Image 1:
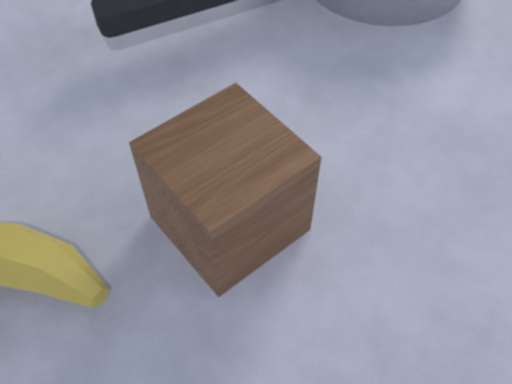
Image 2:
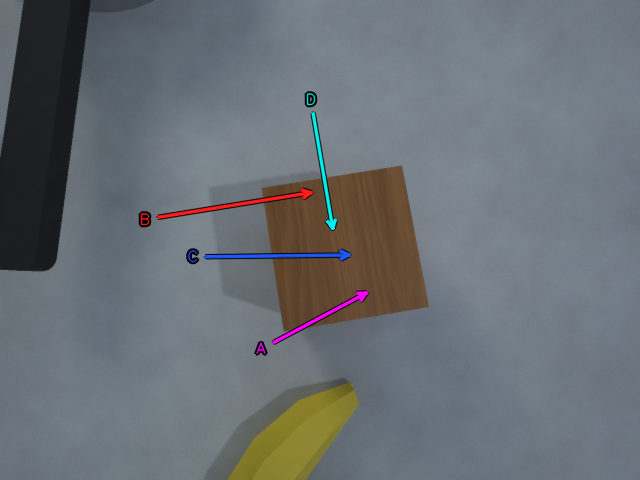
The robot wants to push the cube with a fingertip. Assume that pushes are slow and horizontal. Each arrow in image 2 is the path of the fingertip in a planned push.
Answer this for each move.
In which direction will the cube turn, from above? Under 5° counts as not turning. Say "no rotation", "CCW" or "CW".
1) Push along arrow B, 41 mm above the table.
CW
